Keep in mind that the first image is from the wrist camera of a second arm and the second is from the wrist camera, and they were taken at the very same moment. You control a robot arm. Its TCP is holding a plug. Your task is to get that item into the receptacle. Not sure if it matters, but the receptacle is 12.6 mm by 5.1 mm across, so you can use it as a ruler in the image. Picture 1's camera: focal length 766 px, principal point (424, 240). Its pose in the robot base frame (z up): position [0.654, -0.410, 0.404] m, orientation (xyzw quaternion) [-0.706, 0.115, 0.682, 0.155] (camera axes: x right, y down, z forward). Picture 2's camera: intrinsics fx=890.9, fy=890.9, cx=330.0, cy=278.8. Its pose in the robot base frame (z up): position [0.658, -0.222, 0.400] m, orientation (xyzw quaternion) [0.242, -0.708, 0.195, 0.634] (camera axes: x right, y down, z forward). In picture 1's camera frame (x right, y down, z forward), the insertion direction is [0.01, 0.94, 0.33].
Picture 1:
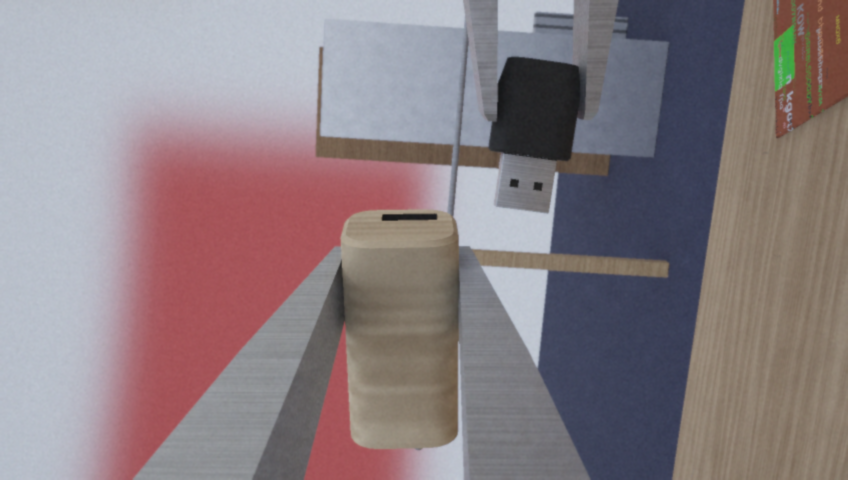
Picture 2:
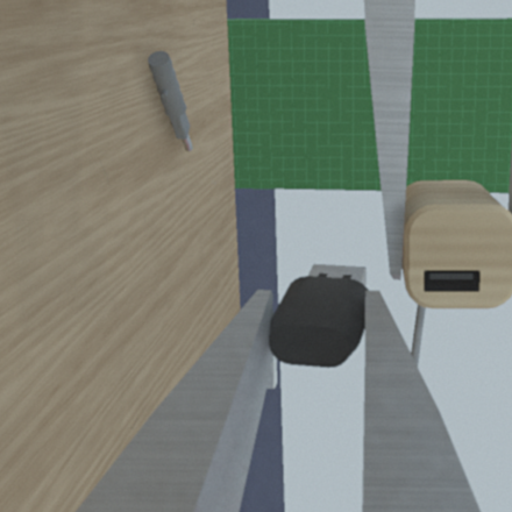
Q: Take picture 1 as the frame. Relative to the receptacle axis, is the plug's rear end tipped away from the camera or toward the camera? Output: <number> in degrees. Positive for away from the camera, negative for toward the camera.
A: 14
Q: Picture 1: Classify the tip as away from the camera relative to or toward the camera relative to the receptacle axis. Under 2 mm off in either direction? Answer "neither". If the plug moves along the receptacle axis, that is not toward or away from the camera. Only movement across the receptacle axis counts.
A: neither
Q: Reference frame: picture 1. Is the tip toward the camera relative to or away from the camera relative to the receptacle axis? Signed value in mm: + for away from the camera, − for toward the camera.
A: -0.4
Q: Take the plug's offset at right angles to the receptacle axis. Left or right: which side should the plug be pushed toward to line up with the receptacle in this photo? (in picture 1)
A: left
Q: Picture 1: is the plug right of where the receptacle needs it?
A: yes
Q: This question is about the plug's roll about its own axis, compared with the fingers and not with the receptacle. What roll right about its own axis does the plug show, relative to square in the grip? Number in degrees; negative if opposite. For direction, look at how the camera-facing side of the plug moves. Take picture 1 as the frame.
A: 0
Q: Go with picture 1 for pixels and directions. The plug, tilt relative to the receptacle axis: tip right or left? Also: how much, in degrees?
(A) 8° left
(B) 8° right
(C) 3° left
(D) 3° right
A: A
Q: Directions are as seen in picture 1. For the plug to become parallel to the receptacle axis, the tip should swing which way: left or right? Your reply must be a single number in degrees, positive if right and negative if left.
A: 8
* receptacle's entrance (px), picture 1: (409, 217)
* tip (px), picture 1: (520, 209)
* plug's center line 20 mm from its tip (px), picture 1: (534, 120)
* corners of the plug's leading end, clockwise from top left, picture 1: (493, 205), (545, 212), (549, 214), (495, 206)
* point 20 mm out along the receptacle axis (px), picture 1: (407, 129)
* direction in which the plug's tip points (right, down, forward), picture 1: [-0.13, 0.99, 0.11]
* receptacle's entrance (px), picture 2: (451, 281)
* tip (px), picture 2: (340, 273)
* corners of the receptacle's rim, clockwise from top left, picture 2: (423, 269), (480, 269), (480, 292), (423, 292)
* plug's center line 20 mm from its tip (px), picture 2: (322, 315)
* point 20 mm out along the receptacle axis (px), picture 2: (460, 302)
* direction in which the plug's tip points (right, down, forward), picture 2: [0.19, -0.43, 0.88]
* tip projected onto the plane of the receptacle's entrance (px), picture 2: (340, 272)
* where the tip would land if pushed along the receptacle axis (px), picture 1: (520, 217)
